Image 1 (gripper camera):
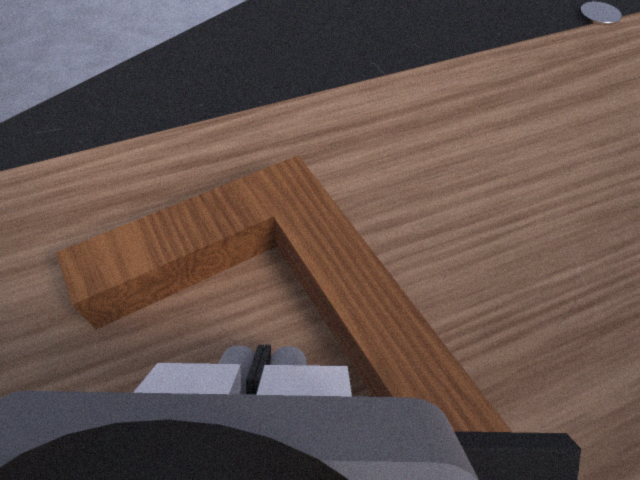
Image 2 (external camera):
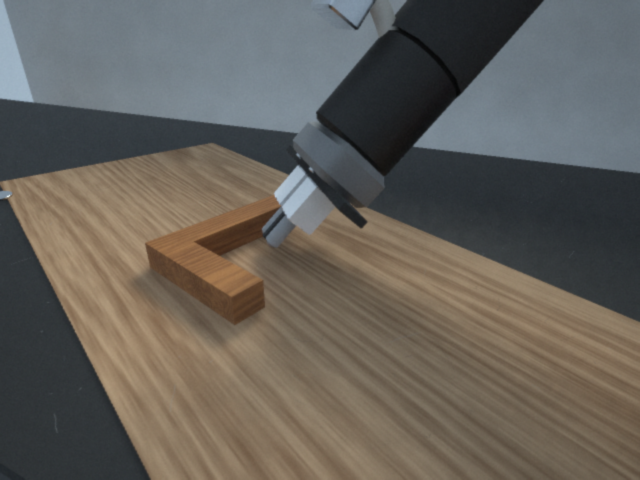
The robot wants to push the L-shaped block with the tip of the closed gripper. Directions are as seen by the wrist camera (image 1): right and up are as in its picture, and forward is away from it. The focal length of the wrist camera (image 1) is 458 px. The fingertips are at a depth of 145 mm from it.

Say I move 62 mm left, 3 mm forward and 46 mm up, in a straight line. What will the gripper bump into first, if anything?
Nothing

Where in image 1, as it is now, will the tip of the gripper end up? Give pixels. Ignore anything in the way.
(73, 214)

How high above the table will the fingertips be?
36 mm

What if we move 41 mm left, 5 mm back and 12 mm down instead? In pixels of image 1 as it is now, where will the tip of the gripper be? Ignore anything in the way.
(130, 403)

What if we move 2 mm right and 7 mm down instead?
(271, 382)

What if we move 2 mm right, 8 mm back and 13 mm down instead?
(266, 411)
